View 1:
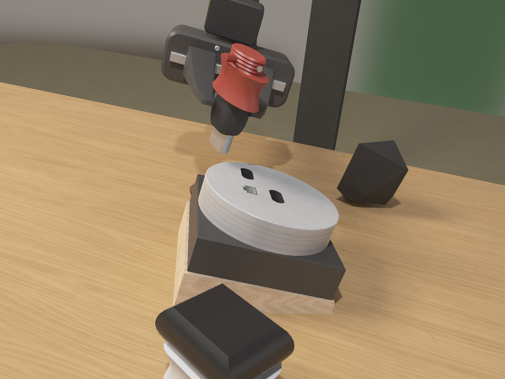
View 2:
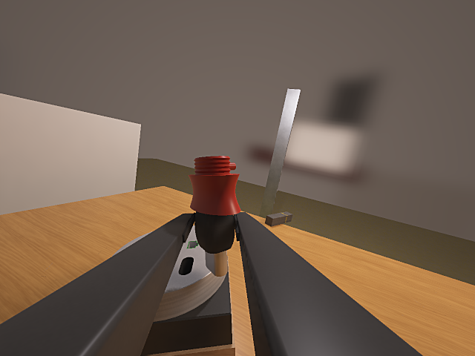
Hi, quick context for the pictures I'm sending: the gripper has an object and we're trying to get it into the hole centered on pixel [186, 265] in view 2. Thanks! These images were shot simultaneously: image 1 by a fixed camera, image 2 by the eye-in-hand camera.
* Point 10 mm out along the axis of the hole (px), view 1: (250, 162)
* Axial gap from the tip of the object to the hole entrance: 9.5 mm

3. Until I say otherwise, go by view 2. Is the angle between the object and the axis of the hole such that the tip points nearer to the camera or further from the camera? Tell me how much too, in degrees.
Nearer, 8°
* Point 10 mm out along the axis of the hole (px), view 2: (185, 254)
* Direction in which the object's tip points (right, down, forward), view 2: [0.04, 1.00, 0.05]

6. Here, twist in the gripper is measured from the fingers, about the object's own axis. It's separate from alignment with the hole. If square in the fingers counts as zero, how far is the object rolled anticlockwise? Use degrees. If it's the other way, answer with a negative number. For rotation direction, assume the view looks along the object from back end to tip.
30

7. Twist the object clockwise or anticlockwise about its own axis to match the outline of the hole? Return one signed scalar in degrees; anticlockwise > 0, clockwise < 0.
-29

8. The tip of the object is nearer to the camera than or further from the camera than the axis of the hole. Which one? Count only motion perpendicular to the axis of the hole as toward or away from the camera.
Nearer

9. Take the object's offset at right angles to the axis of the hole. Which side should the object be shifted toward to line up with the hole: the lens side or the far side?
the far side
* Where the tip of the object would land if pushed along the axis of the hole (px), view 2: (216, 280)
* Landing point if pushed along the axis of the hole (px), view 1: (215, 157)
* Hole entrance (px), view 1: (247, 173)
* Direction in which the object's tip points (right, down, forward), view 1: [-0.31, 0.81, 0.49]

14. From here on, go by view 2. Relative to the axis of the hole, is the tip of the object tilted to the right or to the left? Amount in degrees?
Left, 1°
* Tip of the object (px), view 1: (218, 146)
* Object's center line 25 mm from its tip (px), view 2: (214, 235)
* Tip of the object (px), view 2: (216, 268)
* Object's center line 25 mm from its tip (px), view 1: (227, 120)
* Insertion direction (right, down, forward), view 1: [-0.30, 0.88, 0.37]

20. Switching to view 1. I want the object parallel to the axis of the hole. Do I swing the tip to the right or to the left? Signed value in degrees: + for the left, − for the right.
-1
